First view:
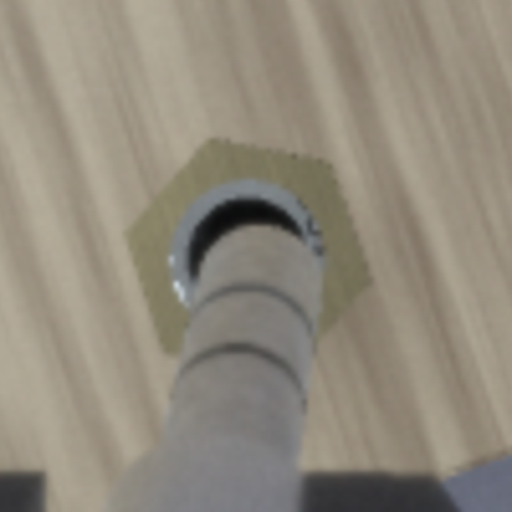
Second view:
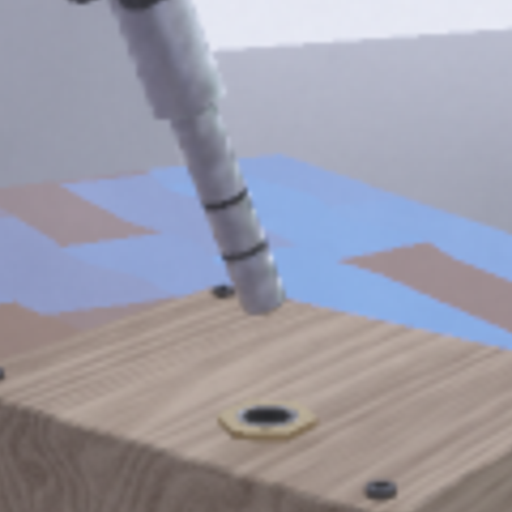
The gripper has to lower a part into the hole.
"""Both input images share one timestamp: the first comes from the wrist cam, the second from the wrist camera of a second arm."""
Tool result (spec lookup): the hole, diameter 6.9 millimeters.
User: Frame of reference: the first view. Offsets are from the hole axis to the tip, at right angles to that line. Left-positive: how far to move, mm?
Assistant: 1.2 mm

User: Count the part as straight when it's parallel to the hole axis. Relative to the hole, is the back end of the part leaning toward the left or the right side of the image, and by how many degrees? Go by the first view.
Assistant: Toward the left side, 3 degrees

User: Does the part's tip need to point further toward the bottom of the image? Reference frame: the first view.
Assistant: Yes

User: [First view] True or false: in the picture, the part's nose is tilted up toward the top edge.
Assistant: True
